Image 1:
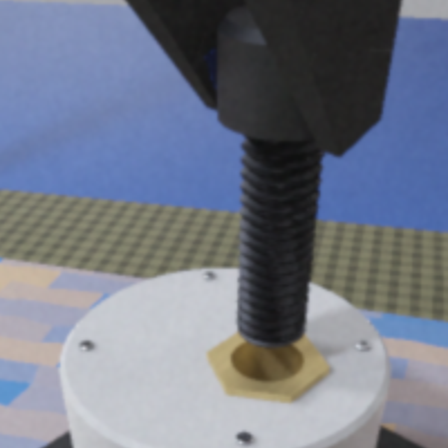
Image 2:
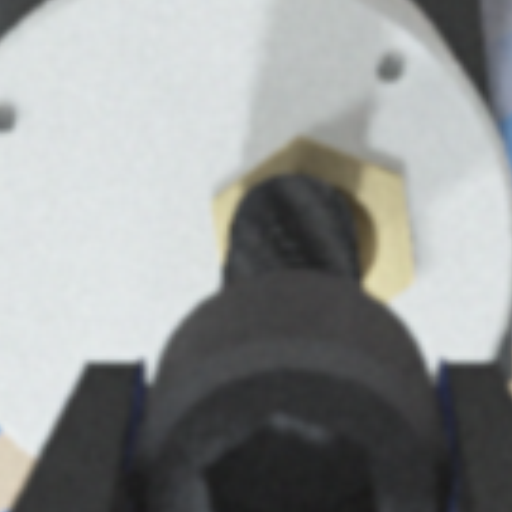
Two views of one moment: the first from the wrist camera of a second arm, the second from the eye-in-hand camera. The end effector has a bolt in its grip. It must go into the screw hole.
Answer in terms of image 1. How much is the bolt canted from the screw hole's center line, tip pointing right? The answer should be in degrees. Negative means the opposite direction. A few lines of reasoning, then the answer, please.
Tip at [270, 329]
50 mm back along its center line: [282, 149]
If it were straight, that would be at [282, 149]
The difference has a component of 0.0 px right
At about 4.29 px/mm, that's 0.0 / 4.29 = 0.0 mm
Its rear end leans asin(0.0 / 50) = 0° that way
So: 0
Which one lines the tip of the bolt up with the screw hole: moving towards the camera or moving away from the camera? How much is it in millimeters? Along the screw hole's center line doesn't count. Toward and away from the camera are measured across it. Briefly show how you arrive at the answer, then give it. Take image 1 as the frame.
Image 1: tip at [270, 329], screw hole at [267, 359]
Image 2: tip at [291, 231], screw hole at [313, 244]
Let g be the gap along the axis, d the offset away from image 1's camera, and s the offset to the right in image 1
s ≈ 0.5 mm
In image 1 it looks 8.3 mm out along the axis: 0.81 g + 0.59 d = 8.3
In image 2 it looks -2.1 mm out along the axis: 0.33 g - 0.71 d - 0.62 s = -2.1
Solving: g = 6.3 mm, d = 5.4 mm
So: towards, 5.4 mm
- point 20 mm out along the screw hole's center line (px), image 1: [271, 297]
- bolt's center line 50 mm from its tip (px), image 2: [291, 374]
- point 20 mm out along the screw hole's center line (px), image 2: [315, 291]
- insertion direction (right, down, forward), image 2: [0.00, -0.24, 0.97]
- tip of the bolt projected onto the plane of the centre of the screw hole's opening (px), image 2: [291, 218]
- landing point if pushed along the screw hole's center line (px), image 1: [269, 347]
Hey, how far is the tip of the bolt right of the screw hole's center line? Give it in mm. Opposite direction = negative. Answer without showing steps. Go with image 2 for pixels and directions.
-3.4
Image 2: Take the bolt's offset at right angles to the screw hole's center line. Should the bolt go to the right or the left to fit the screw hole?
It should go to the right.
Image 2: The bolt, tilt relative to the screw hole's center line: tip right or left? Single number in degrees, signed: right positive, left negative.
0
